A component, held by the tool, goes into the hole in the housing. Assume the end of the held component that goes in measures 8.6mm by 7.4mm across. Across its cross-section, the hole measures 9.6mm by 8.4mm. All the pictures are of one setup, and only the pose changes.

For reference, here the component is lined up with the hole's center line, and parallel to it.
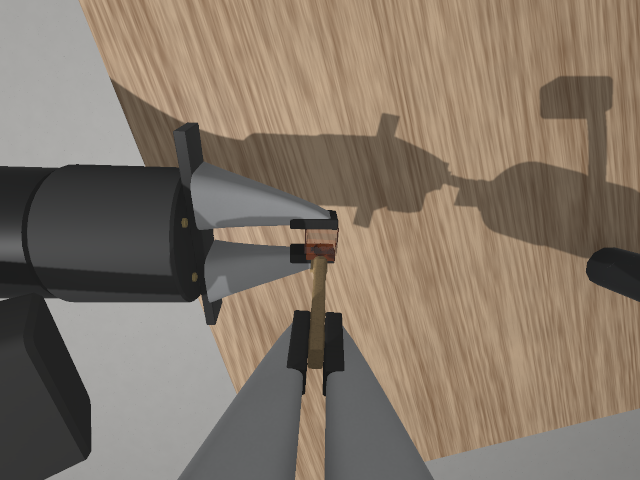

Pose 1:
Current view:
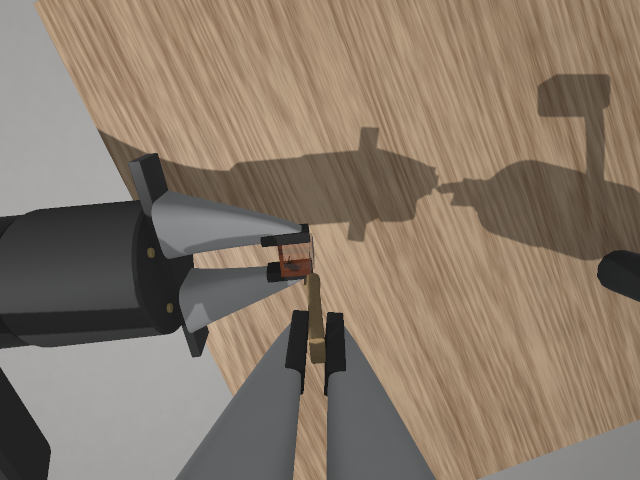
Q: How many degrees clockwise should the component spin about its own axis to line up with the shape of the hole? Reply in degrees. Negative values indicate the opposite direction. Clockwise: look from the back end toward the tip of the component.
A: 0.1

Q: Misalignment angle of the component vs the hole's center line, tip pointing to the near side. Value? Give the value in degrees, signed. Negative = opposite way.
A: -9.3

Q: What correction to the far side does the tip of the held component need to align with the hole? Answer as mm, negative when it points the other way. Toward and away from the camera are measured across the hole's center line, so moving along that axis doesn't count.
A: -5.7

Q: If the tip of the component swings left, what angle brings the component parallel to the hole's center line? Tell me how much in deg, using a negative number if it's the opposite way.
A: -2.0

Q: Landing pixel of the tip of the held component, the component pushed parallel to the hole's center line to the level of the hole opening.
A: [313, 275]

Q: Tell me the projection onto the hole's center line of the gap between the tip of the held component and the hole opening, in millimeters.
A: 3.2 mm

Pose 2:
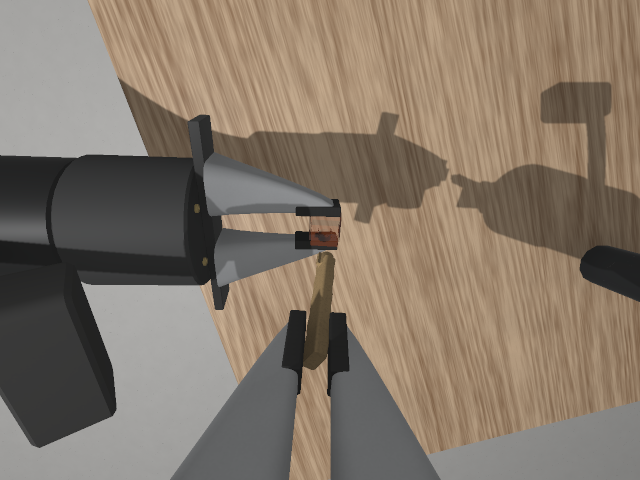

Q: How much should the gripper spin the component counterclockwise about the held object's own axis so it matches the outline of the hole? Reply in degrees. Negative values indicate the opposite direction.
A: 27.6

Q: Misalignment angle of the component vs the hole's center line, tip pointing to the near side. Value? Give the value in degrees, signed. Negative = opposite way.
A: 4.2

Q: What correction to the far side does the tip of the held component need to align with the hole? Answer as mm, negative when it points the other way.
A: 0.7

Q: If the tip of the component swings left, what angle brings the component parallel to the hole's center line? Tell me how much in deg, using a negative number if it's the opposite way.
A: 3.5

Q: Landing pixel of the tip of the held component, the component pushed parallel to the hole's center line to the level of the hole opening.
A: [326, 235]

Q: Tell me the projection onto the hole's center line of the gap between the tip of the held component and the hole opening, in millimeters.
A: 23.9 mm

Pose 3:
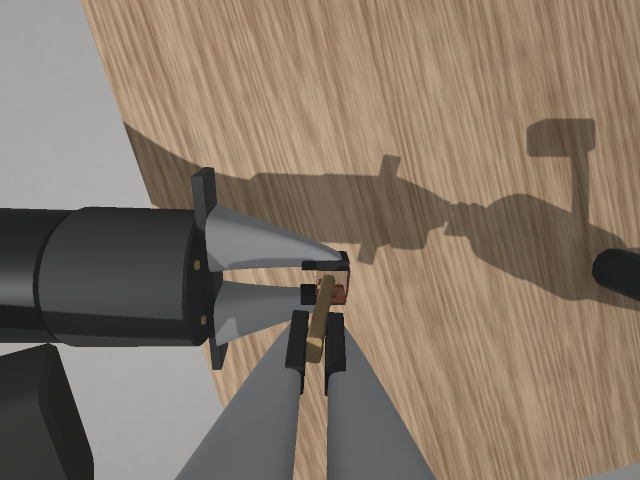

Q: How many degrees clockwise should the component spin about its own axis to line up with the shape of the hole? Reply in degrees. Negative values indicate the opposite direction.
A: 0.0

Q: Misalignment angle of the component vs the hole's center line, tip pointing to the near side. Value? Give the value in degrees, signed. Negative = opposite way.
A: -8.3

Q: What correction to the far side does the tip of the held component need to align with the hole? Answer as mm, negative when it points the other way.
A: 7.7

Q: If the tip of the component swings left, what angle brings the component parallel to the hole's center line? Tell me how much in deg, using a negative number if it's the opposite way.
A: 4.9

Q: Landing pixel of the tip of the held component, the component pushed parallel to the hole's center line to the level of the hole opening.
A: [328, 279]

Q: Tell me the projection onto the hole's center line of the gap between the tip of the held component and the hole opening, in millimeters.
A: 0.7 mm

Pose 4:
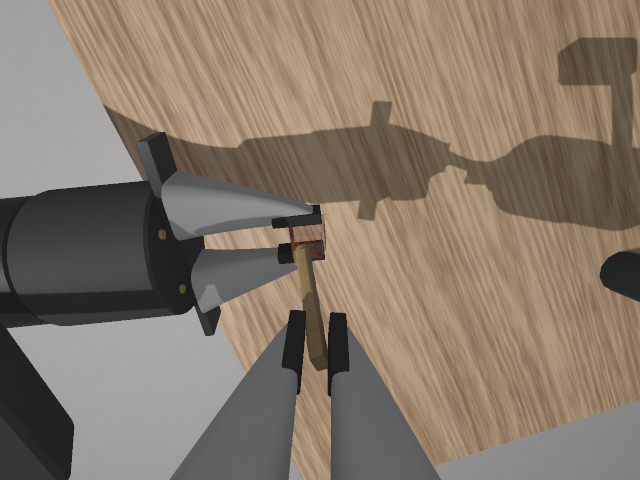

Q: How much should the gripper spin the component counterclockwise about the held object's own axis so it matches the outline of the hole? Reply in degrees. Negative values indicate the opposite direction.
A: -12.7

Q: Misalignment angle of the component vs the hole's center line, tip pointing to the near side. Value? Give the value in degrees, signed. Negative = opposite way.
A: 8.8

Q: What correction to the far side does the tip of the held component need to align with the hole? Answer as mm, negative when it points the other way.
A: 2.4

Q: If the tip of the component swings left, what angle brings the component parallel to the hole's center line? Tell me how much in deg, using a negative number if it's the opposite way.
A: -11.1

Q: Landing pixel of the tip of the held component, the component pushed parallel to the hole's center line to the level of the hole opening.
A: [303, 243]

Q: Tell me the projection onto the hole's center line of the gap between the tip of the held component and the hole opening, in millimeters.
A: 6.3 mm

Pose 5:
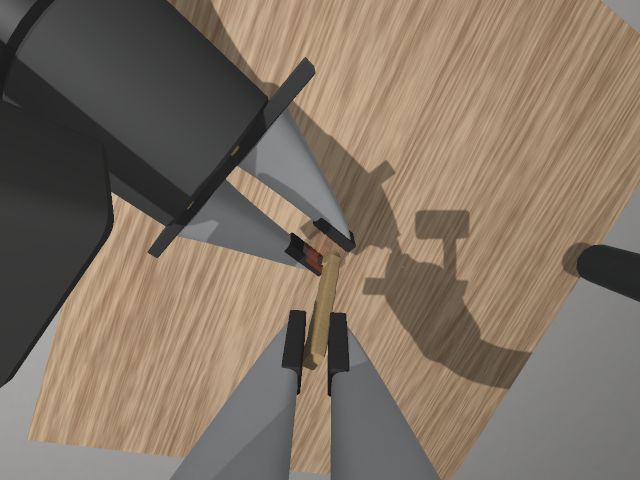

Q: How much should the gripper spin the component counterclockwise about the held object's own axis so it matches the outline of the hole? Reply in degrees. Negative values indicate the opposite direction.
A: -17.4

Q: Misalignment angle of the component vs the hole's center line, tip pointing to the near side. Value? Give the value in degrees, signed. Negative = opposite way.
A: 4.3

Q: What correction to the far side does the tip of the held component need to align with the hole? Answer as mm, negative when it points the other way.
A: 4.0

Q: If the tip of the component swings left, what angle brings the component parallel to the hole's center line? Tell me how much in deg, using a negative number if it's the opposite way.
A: 7.2

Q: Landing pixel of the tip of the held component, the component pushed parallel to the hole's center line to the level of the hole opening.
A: [333, 255]

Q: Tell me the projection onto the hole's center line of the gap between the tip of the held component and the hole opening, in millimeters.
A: 0.7 mm
